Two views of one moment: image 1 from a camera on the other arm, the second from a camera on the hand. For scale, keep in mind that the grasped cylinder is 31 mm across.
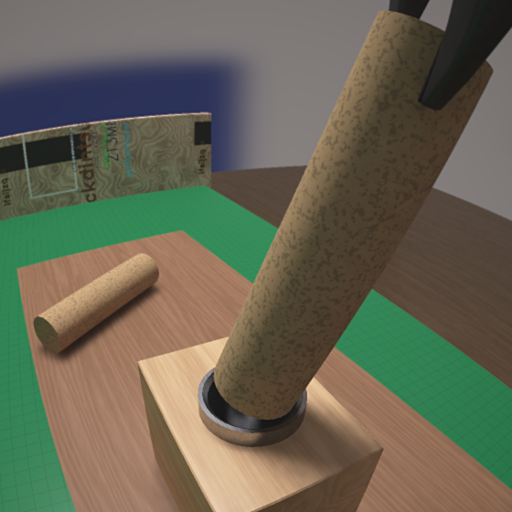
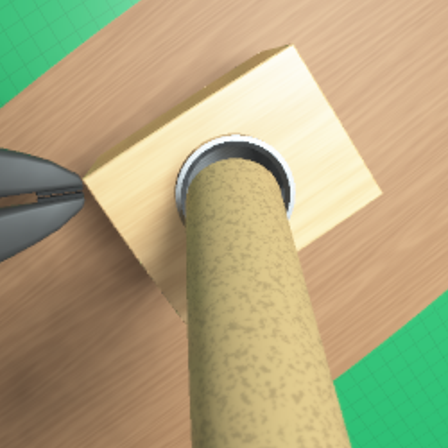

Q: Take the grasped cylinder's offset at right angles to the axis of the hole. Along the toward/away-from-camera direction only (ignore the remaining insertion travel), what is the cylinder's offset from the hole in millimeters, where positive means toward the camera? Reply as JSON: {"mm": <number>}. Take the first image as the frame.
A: {"mm": 1.5}

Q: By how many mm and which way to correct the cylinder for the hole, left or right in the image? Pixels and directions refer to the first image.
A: 0.8 mm left

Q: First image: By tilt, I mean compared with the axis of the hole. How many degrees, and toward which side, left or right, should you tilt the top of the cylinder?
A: 19 degrees, left

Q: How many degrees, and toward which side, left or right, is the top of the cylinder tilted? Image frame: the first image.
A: 19 degrees, right

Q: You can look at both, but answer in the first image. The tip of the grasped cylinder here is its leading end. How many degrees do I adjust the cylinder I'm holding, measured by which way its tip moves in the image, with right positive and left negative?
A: 19°

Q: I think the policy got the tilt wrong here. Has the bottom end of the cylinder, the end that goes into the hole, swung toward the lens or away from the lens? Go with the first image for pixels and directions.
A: away
